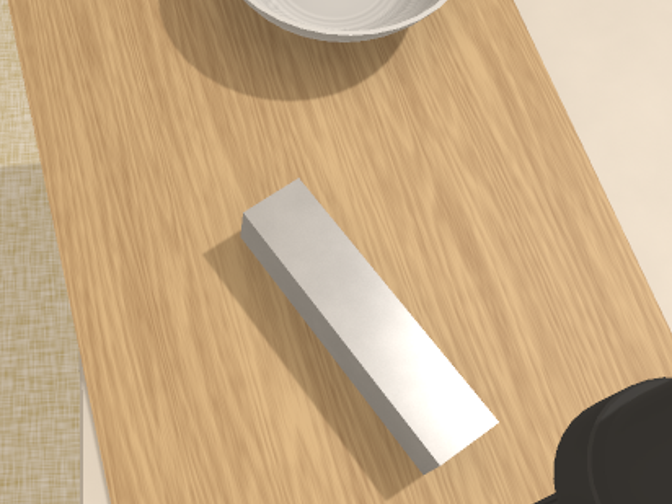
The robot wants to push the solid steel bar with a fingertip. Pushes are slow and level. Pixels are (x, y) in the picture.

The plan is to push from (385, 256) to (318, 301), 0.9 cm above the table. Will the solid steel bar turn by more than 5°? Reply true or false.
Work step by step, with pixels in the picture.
In the picture, it goes mostly left.
The center of mass is at (359, 322). Projected to the push's height, it's at (357, 326).
The push's line passes above the center of mass.
Pushing left, above the center of mass, turns it counterclockwise.
Answer: true
